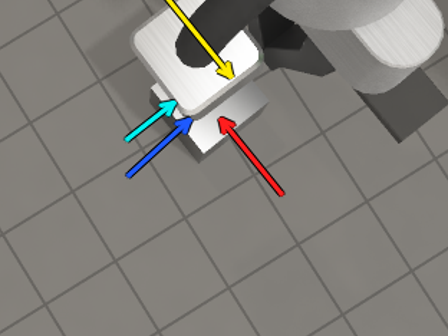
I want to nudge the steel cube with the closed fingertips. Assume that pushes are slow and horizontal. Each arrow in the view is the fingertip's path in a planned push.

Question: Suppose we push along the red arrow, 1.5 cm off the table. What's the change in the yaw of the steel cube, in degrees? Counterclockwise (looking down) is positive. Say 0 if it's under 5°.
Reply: 0
